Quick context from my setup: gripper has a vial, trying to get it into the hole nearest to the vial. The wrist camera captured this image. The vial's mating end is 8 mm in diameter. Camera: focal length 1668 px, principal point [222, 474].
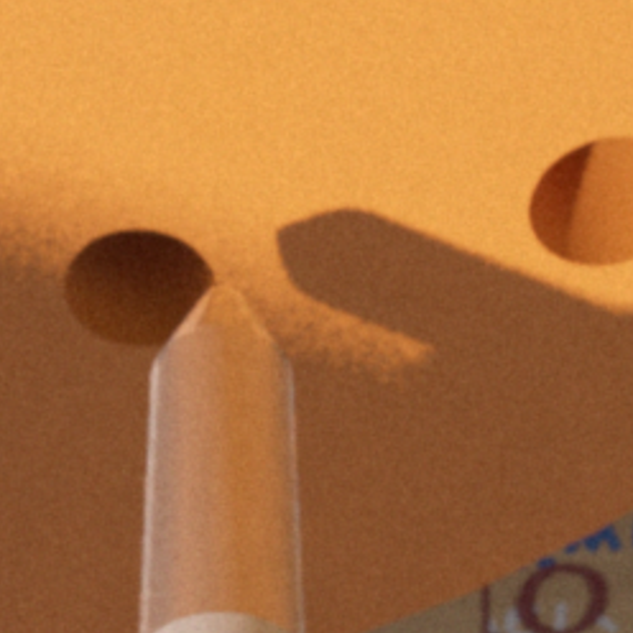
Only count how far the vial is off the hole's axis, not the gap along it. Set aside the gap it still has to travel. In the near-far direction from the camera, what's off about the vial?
It's too near the camera.
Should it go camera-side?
No.
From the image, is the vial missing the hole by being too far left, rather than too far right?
No
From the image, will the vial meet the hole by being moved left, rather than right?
Yes
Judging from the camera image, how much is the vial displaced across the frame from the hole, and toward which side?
5.2 mm toward the right
